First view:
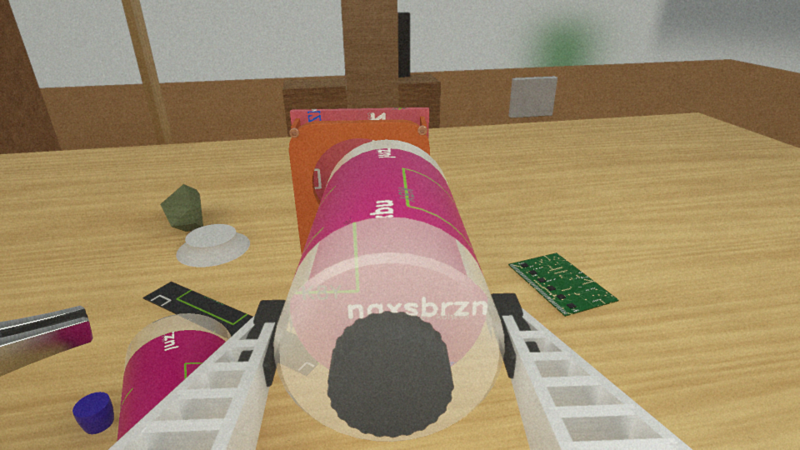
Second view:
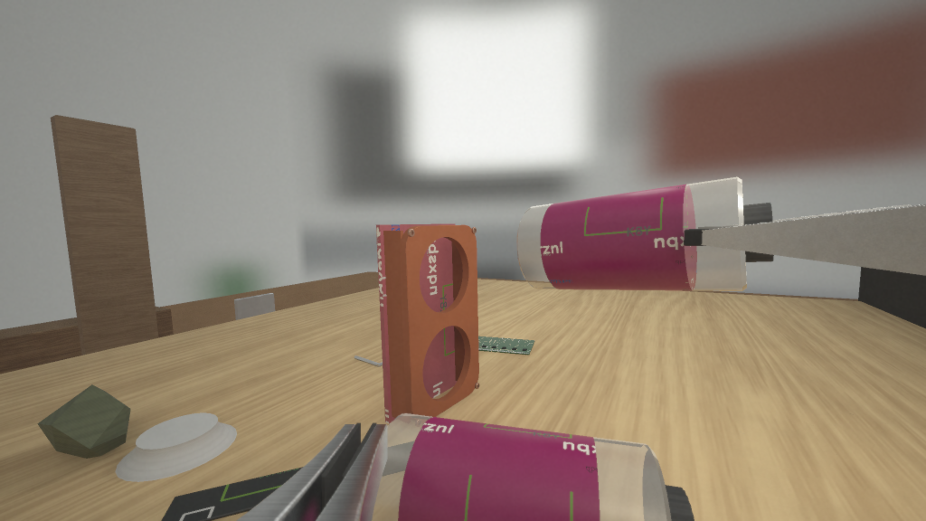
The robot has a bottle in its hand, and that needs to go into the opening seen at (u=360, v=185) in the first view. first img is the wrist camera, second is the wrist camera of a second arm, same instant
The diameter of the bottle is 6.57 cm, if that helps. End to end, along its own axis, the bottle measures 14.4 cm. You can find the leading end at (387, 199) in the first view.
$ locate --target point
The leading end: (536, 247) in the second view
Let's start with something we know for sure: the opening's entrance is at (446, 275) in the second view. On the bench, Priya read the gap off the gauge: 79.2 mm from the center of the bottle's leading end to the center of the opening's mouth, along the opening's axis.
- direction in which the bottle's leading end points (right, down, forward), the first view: [-0.03, -0.39, 0.92]
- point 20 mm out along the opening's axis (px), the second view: (463, 276)

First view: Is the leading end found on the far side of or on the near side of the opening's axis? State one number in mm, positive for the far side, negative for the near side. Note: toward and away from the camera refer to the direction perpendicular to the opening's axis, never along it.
-26.0
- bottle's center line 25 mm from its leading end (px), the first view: (387, 217)

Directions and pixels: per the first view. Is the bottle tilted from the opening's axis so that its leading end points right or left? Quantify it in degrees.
right, 1 degree
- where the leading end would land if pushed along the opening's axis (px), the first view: (386, 151)

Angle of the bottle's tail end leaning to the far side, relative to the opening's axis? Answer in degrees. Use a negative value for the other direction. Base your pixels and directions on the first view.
-5

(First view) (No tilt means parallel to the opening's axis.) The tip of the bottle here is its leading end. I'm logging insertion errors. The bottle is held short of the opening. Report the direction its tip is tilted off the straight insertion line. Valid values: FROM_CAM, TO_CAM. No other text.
FROM_CAM
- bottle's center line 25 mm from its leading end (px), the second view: (566, 245)
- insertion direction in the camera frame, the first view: [-0.04, -0.46, 0.89]
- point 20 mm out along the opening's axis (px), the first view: (359, 196)
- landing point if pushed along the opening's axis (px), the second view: (458, 246)
